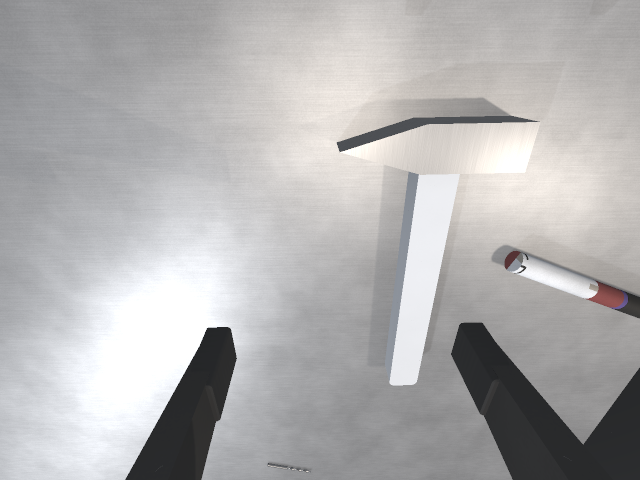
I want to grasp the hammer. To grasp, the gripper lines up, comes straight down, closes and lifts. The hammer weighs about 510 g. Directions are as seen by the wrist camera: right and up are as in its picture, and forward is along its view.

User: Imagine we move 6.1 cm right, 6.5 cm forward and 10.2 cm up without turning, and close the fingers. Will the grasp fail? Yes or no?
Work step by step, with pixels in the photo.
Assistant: Open fingertips: (372, 127) and (510, 125)
Their height above the table: 0.8 cm
Way in: a finger hits the hammer at (527, 146).
Answer: Yes

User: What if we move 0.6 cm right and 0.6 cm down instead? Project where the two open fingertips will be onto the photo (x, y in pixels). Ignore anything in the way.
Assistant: (252, 359) and (471, 355)
